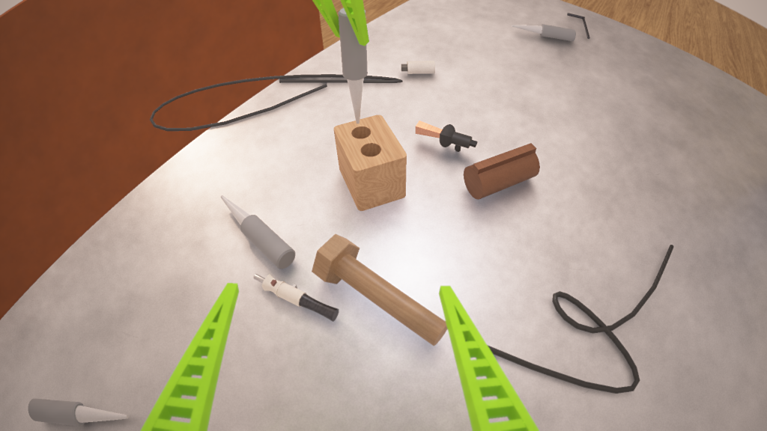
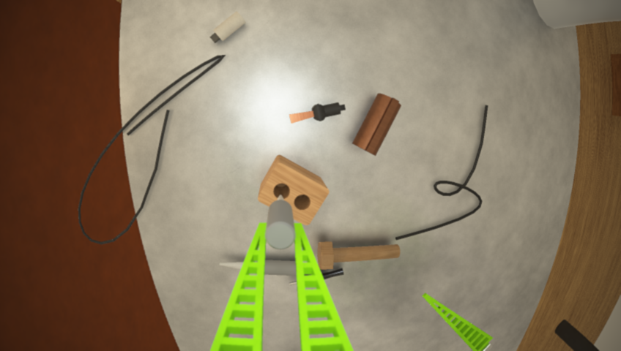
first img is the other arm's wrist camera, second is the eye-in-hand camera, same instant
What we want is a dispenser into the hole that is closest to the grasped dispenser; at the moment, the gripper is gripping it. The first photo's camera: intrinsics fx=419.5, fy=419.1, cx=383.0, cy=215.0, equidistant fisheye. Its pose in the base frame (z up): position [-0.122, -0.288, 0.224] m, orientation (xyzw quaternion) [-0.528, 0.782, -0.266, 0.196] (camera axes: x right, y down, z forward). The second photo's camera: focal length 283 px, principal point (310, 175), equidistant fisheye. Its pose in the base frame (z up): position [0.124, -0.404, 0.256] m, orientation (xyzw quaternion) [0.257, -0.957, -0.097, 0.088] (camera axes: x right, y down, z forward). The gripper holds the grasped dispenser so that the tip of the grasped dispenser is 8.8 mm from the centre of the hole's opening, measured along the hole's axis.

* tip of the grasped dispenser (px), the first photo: (357, 122)
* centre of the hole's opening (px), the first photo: (361, 132)
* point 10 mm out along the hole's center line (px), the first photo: (360, 121)
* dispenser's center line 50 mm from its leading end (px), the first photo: (354, 56)
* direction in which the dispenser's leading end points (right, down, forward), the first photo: [0.01, 0.66, 0.75]
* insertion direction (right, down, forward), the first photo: [0.03, 0.62, 0.78]
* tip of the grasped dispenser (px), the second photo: (280, 196)
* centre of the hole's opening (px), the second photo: (281, 191)
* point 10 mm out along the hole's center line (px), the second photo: (281, 195)
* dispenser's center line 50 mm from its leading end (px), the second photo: (280, 217)
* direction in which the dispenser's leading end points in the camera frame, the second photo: [-0.10, -0.18, 0.98]
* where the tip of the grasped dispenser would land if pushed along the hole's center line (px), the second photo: (280, 192)
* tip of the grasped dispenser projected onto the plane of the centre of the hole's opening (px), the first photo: (358, 132)

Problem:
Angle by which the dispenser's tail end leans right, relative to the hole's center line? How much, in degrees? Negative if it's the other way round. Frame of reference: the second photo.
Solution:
-1

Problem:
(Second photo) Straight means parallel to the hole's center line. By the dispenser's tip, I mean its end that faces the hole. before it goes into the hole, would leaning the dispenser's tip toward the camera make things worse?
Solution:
no

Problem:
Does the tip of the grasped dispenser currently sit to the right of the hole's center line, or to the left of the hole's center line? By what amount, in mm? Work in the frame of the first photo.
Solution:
left, 1.7 mm

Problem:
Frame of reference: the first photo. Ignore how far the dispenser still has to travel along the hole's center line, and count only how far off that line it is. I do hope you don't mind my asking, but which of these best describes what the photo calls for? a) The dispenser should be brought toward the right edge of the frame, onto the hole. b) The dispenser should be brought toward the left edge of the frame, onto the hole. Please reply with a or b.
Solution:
a
